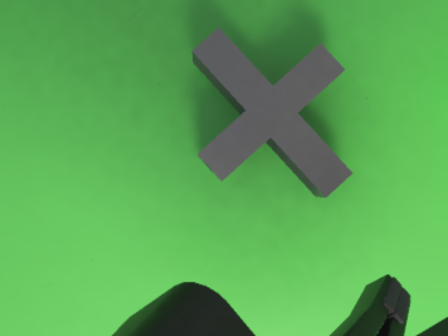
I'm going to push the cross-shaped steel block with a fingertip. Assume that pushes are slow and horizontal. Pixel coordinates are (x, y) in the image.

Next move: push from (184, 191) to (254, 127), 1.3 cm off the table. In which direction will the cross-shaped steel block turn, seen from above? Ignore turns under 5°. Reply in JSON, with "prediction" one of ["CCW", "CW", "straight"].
{"prediction": "straight"}
